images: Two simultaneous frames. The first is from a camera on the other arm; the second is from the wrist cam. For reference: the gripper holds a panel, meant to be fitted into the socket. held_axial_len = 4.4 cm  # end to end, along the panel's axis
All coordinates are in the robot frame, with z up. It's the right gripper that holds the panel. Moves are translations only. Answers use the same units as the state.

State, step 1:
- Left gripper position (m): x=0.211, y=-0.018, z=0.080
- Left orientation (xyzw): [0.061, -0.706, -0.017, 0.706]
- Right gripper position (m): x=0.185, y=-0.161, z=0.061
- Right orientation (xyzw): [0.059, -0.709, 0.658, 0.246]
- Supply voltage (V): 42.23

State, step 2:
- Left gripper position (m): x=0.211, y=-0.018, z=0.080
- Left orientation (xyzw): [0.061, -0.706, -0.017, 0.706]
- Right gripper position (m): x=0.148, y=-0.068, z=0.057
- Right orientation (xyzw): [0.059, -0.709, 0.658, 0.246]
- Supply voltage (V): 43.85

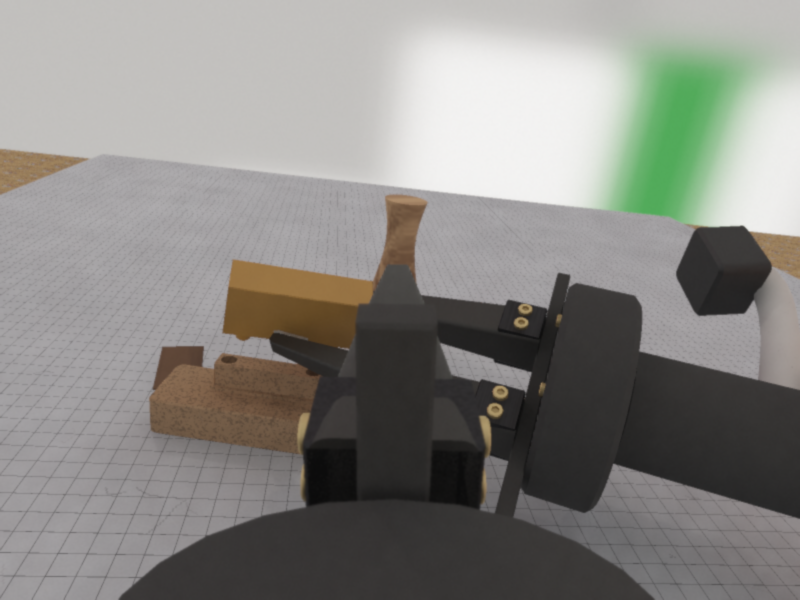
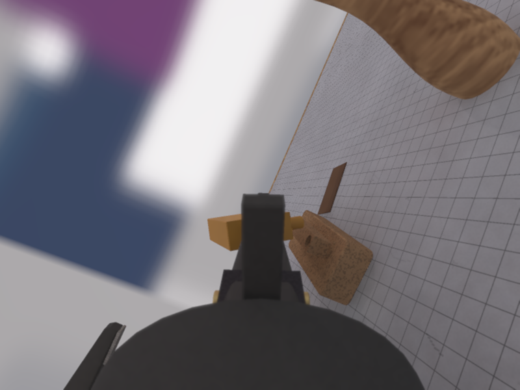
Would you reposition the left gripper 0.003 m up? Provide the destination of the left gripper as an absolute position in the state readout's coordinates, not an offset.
x=0.211, y=-0.018, z=0.083
